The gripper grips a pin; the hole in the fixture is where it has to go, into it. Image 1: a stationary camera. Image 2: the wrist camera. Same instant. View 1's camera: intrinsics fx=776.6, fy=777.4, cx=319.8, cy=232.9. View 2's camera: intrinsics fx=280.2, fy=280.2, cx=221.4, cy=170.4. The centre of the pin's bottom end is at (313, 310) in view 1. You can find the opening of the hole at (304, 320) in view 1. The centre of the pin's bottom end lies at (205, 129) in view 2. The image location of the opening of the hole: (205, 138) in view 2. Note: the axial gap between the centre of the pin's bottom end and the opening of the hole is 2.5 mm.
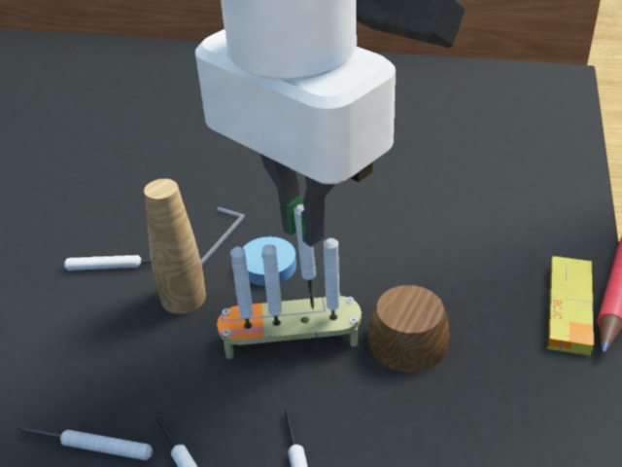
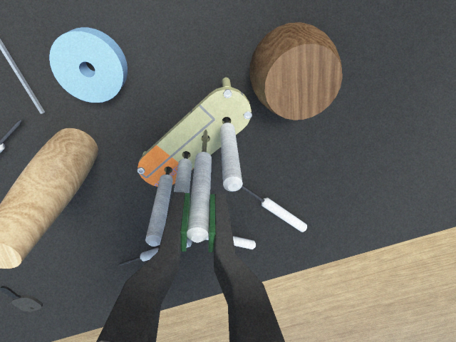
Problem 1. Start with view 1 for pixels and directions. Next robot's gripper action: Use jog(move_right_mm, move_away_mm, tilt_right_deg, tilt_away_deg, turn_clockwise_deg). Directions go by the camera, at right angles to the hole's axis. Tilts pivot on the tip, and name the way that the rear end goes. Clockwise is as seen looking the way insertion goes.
jog(-5.2, -5.6, 2, 0, 0)
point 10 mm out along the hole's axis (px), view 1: (304, 308)
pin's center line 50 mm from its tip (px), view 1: (305, 248)
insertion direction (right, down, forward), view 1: [0.03, 0.77, 0.64]
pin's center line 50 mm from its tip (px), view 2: (201, 185)
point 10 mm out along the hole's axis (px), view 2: (205, 147)
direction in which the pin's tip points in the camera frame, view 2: [0.00, -0.62, 0.78]
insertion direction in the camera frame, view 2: [-0.03, -0.60, 0.80]
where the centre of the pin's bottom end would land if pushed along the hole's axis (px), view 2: (205, 127)
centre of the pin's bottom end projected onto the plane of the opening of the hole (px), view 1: (313, 312)
